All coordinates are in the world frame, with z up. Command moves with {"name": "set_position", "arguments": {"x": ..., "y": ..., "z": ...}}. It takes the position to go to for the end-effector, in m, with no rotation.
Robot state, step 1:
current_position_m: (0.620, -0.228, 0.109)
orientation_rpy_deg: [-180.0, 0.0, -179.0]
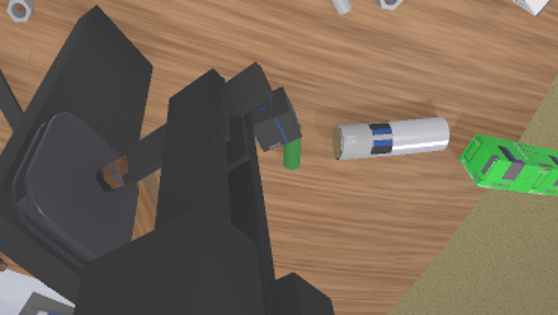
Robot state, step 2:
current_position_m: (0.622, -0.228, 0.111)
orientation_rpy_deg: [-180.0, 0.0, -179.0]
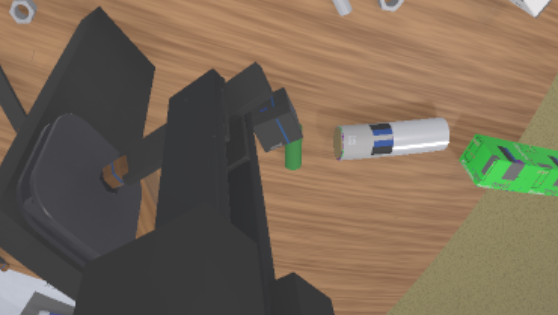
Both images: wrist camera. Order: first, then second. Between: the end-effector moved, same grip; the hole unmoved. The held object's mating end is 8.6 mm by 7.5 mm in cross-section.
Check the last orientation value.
[-180.0, 0.0, -179.0]
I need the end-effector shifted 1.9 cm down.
{"name": "set_position", "arguments": {"x": 0.622, "y": -0.228, "z": 0.092}}
